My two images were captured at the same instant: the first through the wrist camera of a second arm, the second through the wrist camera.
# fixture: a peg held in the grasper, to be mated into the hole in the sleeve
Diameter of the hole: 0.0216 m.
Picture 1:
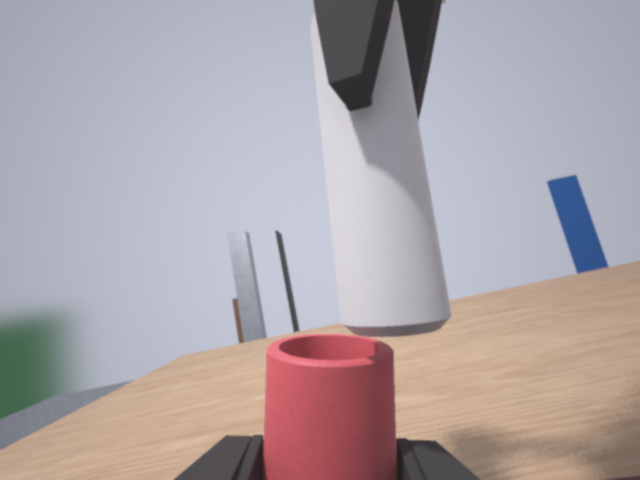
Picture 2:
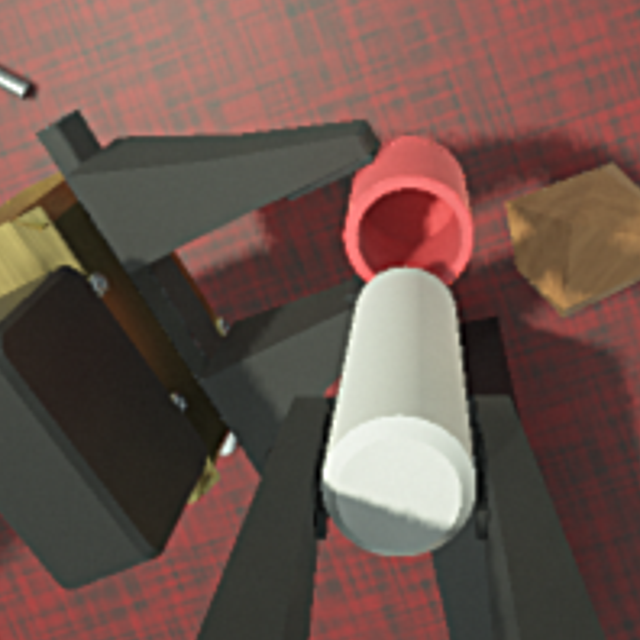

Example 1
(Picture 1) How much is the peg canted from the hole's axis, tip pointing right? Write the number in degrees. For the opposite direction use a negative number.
6.0
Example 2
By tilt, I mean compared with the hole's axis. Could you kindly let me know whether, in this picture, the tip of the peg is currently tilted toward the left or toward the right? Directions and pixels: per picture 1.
The tip is tilted toward the right.
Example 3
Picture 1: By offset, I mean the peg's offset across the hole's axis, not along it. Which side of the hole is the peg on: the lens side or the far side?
the lens side
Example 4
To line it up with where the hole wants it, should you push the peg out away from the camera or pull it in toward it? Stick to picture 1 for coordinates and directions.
Push out
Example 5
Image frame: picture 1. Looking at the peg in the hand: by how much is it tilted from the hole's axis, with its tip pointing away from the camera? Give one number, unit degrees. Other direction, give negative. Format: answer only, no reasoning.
-1.7
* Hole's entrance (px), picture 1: (329, 345)
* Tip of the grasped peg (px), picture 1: (395, 329)
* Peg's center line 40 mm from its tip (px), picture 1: (368, 134)
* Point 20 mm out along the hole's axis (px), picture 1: (329, 251)
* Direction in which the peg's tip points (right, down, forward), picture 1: [0.10, 0.98, -0.17]
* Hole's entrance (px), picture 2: (409, 237)
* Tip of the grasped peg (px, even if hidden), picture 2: (405, 312)
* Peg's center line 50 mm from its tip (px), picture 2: (401, 427)
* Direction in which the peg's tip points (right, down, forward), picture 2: [0.01, -0.19, 0.98]
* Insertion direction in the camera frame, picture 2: [0.00, -0.30, 0.95]
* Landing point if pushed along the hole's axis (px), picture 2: (405, 301)
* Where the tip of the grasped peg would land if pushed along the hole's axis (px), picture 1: (396, 355)
